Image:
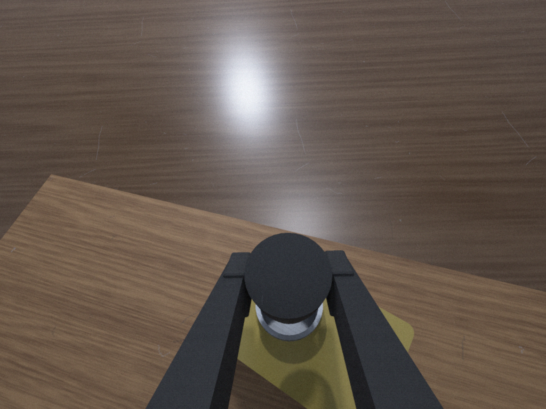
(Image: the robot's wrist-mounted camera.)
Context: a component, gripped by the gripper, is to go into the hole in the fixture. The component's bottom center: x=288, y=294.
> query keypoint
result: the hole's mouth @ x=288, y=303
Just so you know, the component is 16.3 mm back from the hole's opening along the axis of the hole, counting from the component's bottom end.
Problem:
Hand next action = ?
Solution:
It's lined up and straight, so push it straight in.

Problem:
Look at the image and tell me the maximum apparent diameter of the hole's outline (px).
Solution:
60 px

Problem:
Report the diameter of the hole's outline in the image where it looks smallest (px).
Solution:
58 px

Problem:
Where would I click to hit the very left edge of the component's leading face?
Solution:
x=260, y=294

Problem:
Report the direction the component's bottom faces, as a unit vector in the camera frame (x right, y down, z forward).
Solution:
[0.05, 0.49, 0.87]

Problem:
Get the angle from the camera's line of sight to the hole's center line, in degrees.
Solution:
11°

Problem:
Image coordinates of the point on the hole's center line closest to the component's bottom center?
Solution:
x=288, y=294

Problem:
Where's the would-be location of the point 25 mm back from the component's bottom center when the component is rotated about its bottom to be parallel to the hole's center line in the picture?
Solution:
x=288, y=274

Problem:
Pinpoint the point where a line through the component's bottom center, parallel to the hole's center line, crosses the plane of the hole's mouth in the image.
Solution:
x=288, y=303
